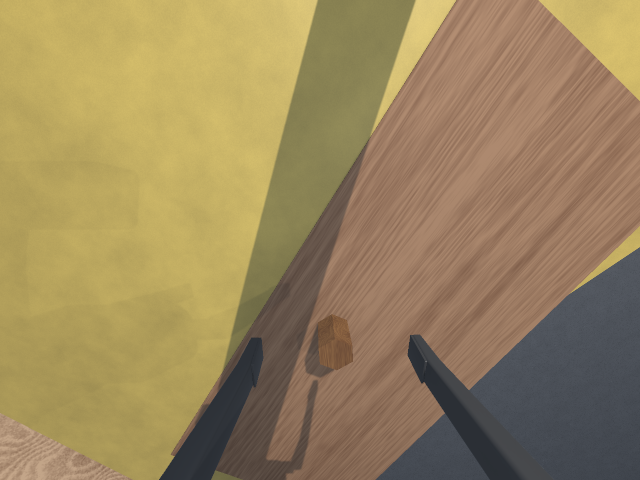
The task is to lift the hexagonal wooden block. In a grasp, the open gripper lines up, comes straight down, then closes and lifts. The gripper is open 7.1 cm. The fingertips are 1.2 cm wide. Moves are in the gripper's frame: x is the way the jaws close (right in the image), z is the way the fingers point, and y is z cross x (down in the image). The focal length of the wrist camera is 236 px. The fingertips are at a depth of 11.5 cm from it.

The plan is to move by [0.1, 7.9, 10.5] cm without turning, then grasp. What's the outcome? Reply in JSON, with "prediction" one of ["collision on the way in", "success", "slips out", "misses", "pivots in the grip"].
{"prediction": "success"}

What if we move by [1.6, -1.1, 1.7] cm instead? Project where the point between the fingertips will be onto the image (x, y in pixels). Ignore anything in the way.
[363, 305]

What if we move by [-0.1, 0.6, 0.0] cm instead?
[334, 356]
